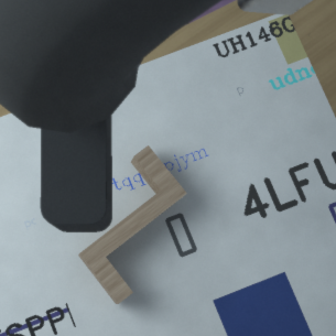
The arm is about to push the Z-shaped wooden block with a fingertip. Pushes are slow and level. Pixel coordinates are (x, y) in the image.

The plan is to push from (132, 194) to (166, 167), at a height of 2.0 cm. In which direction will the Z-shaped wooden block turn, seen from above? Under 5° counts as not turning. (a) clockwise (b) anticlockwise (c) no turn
a
